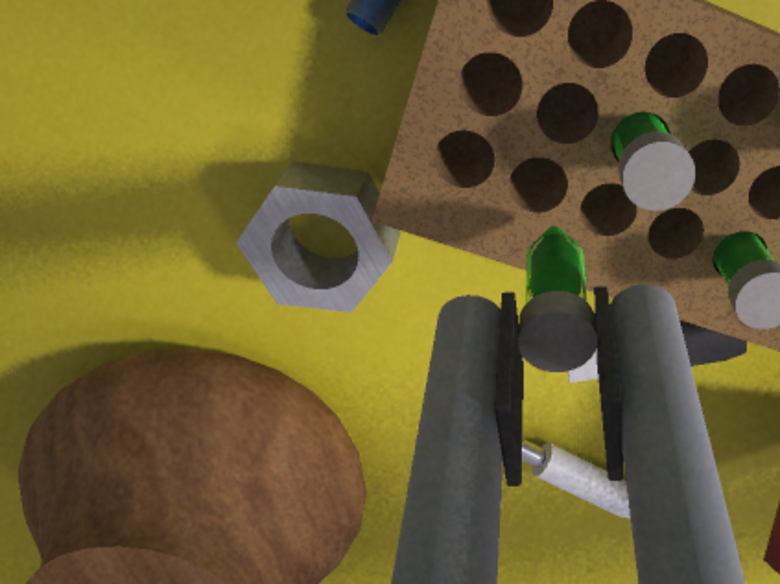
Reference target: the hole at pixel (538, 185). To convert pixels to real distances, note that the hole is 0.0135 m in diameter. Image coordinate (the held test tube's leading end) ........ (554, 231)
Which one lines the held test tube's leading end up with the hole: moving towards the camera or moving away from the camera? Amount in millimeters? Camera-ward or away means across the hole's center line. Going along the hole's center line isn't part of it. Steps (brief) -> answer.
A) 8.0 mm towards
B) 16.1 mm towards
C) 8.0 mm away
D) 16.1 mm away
Leading end at (554, 231), hole at (538, 185)
Gap along the axis ≈ 8.1 mm
Pushed straight in, it lands at (551, 216)
Its miss has a component of 32.3 px away from the camera
Scale that way ≈ 4.02 px/mm
Offset = 32.3 / 4.02 = 8.0 mm
=> A

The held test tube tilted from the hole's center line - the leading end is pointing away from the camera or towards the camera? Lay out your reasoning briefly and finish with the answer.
If it were straight, the held test tube would be seen about 26° from end-on
It's seen about 32° from end-on
Its rear end leans 32 - 26 = 6° away from the camera, so its leading end points towards the camera
=> towards

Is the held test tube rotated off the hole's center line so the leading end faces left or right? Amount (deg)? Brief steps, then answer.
Leading end at (554, 231)
30 mm back along its center line: (556, 314)
If it were straight, that would be at (563, 300)
The difference has a component of 8.7 px left
At about 5.3 px/mm, that's 8.7 / 5.3 = 1.6 mm
Its rear end leans asin(1.6 / 30) = 3° that way, so its leading end points right
=> 3° right
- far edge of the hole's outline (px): (541, 212)
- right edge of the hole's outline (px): (567, 181)
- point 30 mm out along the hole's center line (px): (544, 244)
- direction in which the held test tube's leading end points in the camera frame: [-0.01, -0.59, 0.80]
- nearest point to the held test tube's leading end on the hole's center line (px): (539, 199)
